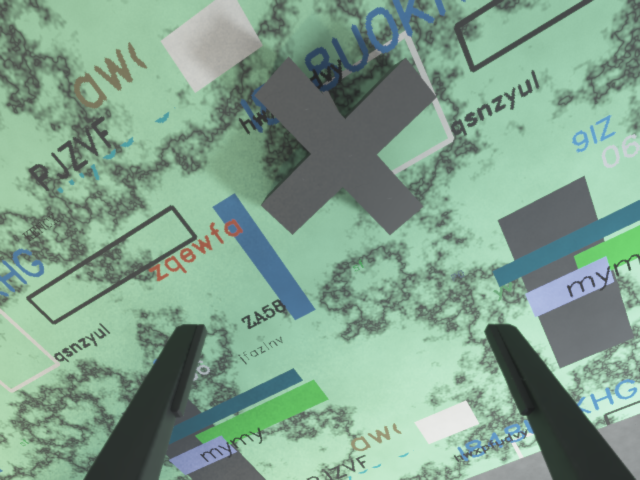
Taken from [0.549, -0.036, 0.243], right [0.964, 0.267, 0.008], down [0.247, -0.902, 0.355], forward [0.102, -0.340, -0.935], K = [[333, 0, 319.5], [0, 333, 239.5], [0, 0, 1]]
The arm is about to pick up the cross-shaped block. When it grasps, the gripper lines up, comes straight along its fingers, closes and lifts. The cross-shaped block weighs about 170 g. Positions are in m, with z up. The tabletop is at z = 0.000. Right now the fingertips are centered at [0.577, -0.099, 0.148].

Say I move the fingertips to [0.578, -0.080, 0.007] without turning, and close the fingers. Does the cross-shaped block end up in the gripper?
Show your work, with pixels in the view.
Open fingertips: [273, 187] and [405, 187]
Their height above the table: 0.007 m
Way in: a finger hits the cross-shaped block at [413, 209].
Answer: No.

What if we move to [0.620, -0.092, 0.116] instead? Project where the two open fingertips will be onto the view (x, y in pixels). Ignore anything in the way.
[331, 291] and [548, 290]

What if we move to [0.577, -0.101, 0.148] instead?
[205, 332] and [482, 331]

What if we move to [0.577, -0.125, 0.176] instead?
[163, 457] and [492, 455]

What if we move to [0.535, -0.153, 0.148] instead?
[75, 416] and [324, 415]

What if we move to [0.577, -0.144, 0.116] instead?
[212, 363] and [413, 363]

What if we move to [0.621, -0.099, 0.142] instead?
[330, 344] and [586, 343]

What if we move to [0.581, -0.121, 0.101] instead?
[237, 307] and [428, 307]

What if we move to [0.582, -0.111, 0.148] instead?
[216, 359] and [485, 359]
